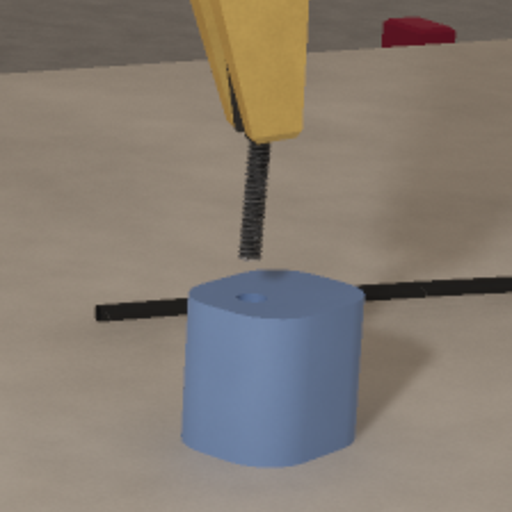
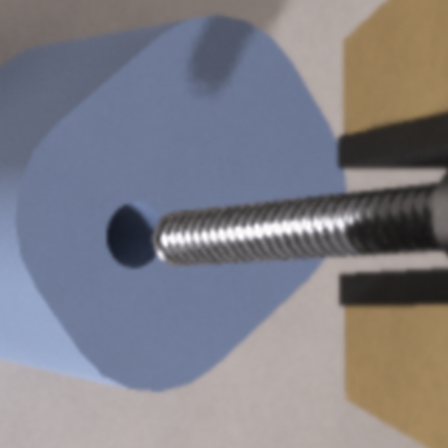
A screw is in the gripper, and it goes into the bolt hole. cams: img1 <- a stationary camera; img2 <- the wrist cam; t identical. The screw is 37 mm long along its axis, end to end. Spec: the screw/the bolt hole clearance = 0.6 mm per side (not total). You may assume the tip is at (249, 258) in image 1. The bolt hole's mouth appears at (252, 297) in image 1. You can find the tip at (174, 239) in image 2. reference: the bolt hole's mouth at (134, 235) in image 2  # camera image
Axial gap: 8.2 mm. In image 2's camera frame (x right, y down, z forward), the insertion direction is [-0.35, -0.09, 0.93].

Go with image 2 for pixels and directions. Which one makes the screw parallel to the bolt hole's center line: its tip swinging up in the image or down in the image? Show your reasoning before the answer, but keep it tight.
Tip at (174, 239)
30 mm back along its center line: (430, 217)
If it were straight, that would be at (412, 252)
The difference has a component of 35.7 px up in the image
At about 14.21 px/mm, that's 35.7 / 14.21 = 2.5 mm
Its rear end leans asin(2.5 / 30) = 5° that way, so its tip points down in the image
Final answer: up
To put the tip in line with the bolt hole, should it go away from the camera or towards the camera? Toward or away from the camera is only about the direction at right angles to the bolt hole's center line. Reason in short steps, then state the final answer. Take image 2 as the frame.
Image 2: tip at (174, 239), bolt hole at (134, 235)
Image 1: tip at (249, 258), bolt hole at (252, 297)
Let g be the gap along the axis, d the offset away from image 2's camera, and s the offset downward in image 2
s ≈ 0.1 mm
In image 2 it looks 3.4 mm out along the axis: 0.53 g + 0.85 d = 3.4
In image 1 it looks 7.8 mm out along the axis: 0.96 g + 0.05 d - 0.27 s = 7.8
Solving: g = 8.2 mm, d = -1.1 mm
Final answer: away
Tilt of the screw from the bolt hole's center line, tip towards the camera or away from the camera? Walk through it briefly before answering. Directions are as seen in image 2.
If it were straight, the screw would be seen about 33° from end-on
It's seen about 36° from end-on
Its rear end leans 36 - 33 = 3° away from the camera, so its tip points towards the camera
Final answer: towards
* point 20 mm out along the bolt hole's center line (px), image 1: (257, 202)
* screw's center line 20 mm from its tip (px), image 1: (258, 161)
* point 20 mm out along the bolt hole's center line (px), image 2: (266, 242)
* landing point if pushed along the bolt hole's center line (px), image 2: (124, 236)
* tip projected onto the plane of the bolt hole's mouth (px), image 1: (247, 297)
